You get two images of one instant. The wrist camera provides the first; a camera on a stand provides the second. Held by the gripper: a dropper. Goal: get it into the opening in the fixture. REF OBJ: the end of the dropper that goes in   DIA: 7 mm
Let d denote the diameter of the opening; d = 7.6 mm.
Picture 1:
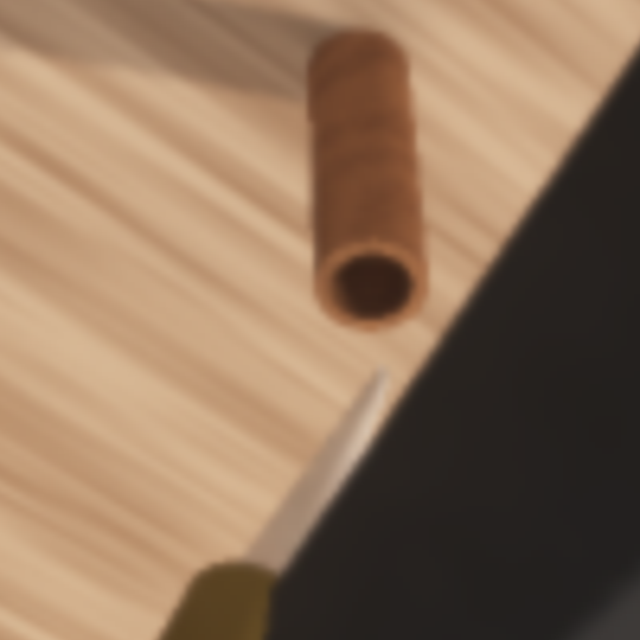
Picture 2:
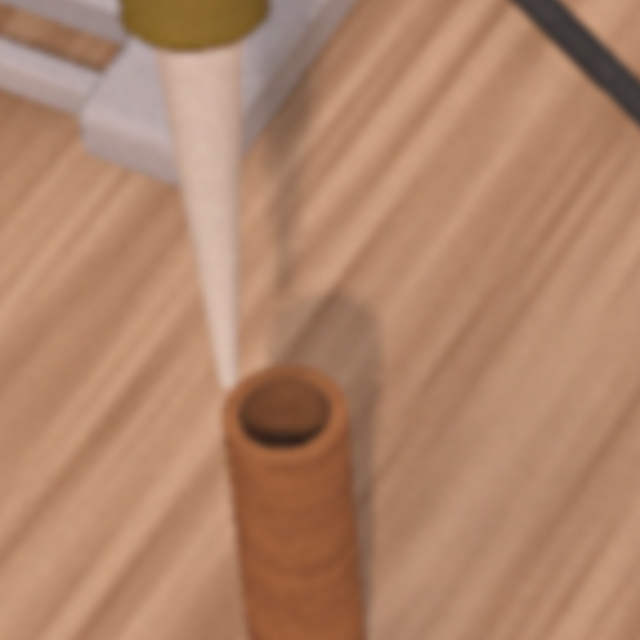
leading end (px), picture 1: (383, 372)
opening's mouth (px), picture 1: (371, 287)
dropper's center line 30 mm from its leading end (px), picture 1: (269, 590)
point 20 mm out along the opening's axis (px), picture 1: (379, 437)
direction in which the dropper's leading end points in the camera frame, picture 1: [0.36, -0.71, 0.61]
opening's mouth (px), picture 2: (284, 413)
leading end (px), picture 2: (228, 382)
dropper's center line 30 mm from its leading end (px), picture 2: (199, 51)
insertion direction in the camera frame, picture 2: [-0.06, 0.69, 0.72]
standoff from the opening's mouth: 6.7 mm
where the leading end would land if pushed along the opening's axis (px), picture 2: (234, 433)
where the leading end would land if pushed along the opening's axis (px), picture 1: (380, 324)

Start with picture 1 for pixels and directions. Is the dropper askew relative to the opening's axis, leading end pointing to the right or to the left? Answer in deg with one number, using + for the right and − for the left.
19

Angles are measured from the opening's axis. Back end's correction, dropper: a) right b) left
a

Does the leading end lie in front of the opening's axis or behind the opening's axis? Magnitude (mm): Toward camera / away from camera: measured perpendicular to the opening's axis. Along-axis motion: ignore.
behind, 4.4 mm

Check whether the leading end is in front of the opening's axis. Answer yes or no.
no

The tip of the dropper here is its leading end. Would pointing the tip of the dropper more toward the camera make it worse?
No
